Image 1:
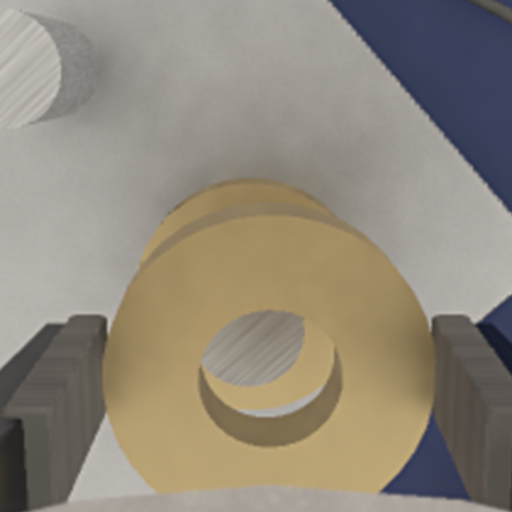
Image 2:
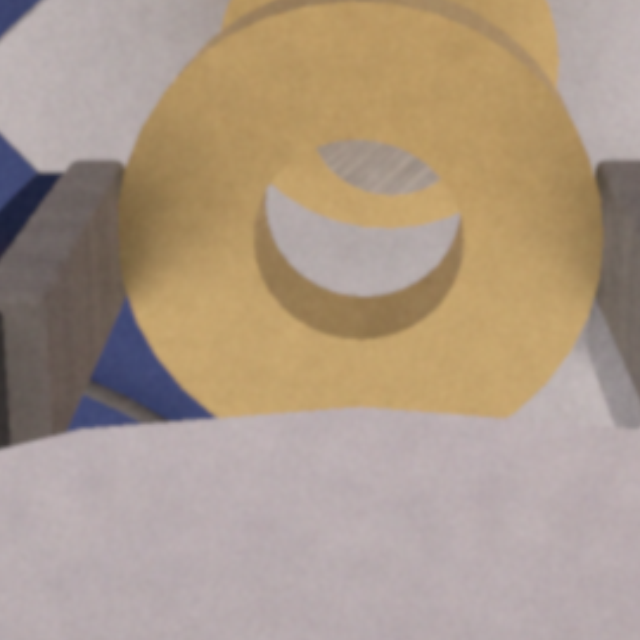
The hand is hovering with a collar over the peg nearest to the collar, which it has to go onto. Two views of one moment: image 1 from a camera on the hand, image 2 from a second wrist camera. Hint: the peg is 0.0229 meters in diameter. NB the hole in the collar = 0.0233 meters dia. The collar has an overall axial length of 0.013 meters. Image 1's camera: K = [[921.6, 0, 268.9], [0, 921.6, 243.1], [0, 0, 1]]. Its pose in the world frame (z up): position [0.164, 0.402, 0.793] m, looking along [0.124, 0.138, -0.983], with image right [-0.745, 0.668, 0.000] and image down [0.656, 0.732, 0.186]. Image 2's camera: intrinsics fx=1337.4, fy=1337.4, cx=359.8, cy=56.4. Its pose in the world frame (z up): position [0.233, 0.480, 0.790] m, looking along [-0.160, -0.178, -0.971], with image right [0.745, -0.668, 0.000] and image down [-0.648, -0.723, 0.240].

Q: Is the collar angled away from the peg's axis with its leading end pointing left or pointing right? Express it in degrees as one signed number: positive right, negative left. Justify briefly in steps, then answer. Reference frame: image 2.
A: Leading end at [362, 204]
10 mm back along its center line: [359, 233]
If it were straight, that would be at [363, 235]
The difference has a component of 3.7 px left
At about 8.9 px/mm, that's 3.7 / 8.9 = 0.4 mm
Its tail end leans asin(0.4 / 10) = 2° that way, so its leading end points right
Answer: +2

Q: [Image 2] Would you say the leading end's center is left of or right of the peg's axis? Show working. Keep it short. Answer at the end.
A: Leading end at [362, 204], peg at [391, 116]
Gap along the axis ≈ 25.3 mm
Pushed straight on, it lands at [362, 141]
Its miss has a component of 30.3 px left
Scale that way ≈ 7.26 px/mm
Offset = 30.3 / 7.26 = 4.2 mm
Answer: left

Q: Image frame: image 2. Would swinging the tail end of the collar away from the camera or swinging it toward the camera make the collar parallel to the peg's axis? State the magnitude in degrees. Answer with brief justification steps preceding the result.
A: Leading end at [362, 204]
10 mm back along its center line: [359, 233]
If it were straight, that would be at [363, 235]
The difference has a component of 2.3 px toward the camera
At about 8.36 px/mm, that's 2.3 / 8.36 = 0.3 mm
Its tail end leans asin(0.3 / 10) = 2° that way, so its leading end points away from the camera
Answer: away, 2°

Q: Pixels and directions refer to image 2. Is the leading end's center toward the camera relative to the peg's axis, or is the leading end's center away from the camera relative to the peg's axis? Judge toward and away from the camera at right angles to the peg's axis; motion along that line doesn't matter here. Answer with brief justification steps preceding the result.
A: Image 2: leading end at [362, 204], peg at [391, 116]
Image 1: leading end at [267, 354], peg at [247, 332]
Let g be the gap along the axis, d the offset away from image 2's camera, and s the offset to the right in image 2
s ≈ -4.2 mm
In image 2 it looks 10.2 mm out along the axis: 0.28 g + 0.96 d + 0.04 s = 10.2
In image 1 it looks 3.4 mm out along the axis: 0.28 g - 0.95 d + 0.12 s = 3.4
Solving: g = 25.4 mm, d = 3.4 mm
Answer: away
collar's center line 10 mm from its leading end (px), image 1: [270, 374]
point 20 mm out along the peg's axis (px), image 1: [245, 363]
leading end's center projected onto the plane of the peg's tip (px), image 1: [267, 315]
